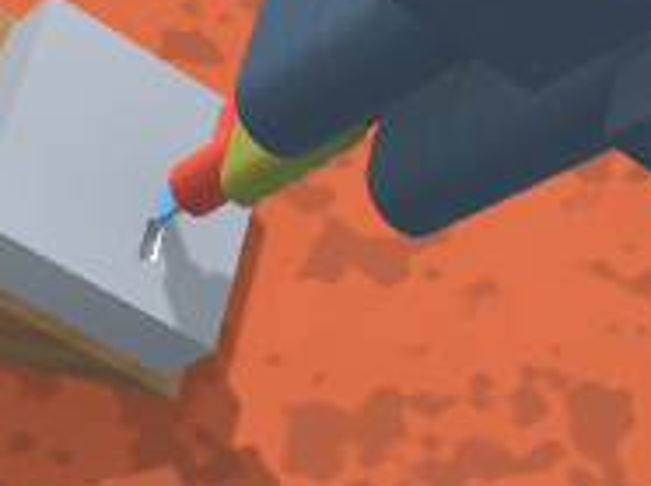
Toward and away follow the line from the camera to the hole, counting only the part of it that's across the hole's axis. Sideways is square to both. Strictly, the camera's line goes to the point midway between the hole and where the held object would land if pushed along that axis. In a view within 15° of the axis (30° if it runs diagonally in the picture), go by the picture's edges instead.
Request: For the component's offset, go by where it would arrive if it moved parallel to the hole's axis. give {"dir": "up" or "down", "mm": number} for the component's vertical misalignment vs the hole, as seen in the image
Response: {"dir": "up", "mm": 2.2}
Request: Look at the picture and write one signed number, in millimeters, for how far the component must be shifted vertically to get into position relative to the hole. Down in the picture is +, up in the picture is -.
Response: +2.2 mm
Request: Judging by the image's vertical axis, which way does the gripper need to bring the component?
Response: Down
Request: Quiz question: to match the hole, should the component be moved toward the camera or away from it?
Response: Toward it
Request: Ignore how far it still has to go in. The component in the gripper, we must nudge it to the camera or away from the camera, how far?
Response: To the camera, 3.3 mm.
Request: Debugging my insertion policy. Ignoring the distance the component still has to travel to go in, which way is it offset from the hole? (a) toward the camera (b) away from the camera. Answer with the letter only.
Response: b
